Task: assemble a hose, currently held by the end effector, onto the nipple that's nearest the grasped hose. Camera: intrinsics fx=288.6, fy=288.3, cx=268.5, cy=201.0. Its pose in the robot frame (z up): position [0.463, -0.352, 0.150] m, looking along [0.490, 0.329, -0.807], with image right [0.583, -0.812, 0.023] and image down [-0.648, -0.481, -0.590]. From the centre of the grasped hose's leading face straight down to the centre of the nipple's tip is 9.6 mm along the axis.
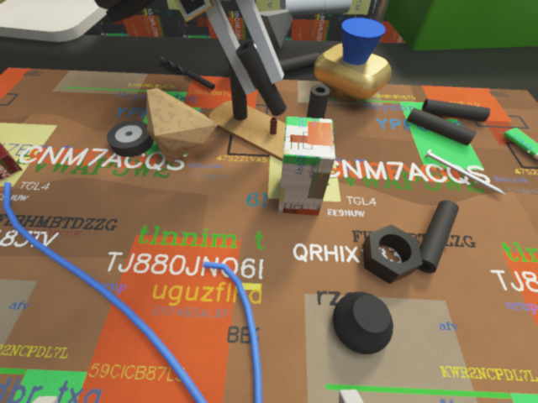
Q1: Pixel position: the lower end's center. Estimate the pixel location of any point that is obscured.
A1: (279, 110)
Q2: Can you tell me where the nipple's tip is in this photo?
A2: (273, 119)
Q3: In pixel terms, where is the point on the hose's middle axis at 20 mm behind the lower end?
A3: (266, 87)
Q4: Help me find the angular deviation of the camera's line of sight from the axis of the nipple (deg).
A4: 52.2°
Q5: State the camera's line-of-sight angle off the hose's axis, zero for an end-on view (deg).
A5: 55.5°
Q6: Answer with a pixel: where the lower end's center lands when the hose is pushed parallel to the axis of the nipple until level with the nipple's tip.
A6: (278, 121)
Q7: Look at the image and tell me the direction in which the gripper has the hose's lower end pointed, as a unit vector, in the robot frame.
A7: [0.29, -0.36, -0.89]
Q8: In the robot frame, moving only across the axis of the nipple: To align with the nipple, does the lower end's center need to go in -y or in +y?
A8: +y
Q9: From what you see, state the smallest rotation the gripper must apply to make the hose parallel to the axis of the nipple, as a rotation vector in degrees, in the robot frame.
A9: [21, 17, 0]
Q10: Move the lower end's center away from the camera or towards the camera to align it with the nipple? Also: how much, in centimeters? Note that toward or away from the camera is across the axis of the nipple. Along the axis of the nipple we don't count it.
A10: Away, 0.27 cm
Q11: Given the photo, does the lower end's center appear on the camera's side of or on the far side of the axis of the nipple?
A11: Camera's side
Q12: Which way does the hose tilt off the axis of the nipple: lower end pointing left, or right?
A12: Right
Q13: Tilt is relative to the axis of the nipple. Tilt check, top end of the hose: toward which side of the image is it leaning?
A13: Left
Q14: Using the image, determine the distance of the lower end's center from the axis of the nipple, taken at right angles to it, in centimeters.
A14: 0.44 cm
